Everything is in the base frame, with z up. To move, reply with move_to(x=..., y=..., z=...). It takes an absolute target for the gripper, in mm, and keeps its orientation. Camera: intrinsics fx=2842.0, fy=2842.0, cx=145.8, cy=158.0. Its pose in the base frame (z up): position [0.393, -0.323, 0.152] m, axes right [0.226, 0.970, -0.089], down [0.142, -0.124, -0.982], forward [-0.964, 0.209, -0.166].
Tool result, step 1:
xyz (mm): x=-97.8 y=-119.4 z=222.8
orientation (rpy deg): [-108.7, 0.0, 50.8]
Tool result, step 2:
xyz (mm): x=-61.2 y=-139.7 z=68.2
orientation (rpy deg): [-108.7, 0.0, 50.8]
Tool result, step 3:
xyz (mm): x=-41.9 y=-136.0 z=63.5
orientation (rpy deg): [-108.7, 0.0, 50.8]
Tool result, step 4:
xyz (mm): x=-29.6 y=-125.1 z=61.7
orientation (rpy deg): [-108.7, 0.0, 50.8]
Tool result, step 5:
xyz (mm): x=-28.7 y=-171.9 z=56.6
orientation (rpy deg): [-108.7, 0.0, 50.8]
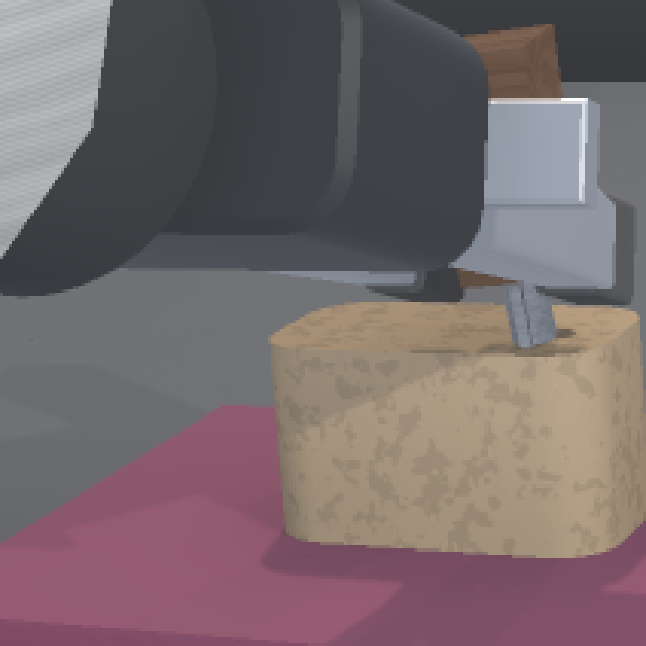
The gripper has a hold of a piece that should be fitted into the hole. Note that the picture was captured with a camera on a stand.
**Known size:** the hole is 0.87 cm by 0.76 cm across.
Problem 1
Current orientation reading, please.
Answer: [-108.7, 0.0, 50.8]
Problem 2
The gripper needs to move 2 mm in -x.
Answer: move_to(x=-30.7, y=-171.9, z=56.6)
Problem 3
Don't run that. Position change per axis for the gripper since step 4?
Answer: x=0.9 y=-46.8 z=-5.1
